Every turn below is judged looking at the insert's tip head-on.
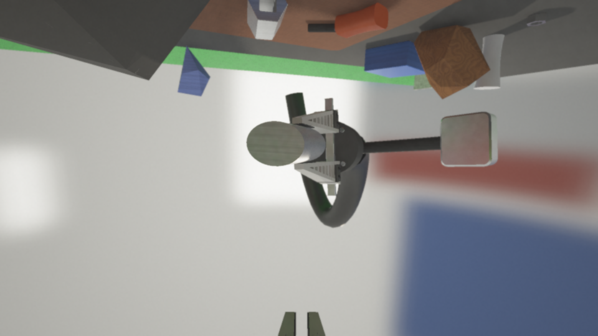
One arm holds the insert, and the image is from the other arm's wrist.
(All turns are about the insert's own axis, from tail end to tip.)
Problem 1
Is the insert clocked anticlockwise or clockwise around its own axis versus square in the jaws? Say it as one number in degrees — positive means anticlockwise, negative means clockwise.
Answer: -6.1
